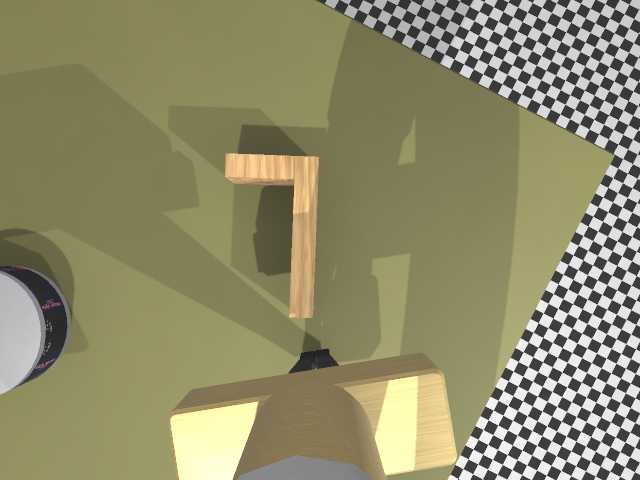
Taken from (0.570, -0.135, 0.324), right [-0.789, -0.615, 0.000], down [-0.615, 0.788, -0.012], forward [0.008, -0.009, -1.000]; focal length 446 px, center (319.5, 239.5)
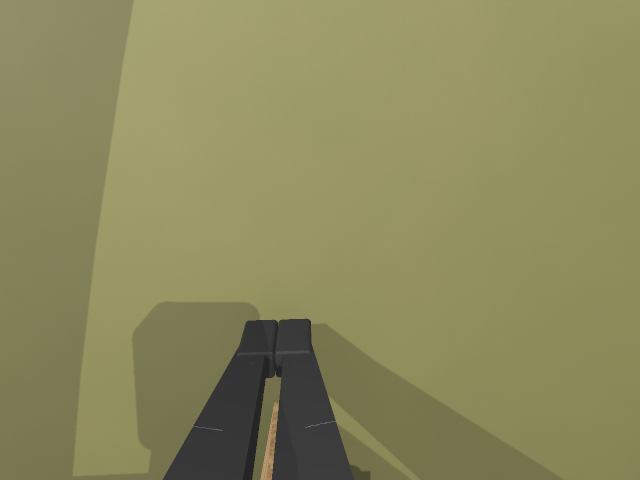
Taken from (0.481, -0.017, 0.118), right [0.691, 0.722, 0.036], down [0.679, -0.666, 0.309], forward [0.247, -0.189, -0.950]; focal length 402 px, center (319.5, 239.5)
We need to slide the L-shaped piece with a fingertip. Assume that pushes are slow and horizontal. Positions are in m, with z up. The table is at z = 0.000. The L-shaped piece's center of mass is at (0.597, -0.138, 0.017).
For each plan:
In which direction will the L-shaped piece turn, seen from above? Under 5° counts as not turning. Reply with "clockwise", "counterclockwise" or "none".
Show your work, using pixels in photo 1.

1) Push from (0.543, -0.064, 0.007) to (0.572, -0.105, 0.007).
Center of mass: (292, 217)
Path: (288, 347) to (291, 276)
The line of the push goes through the center of mass.
That leaves almost no lever to turn it.
Answer: none
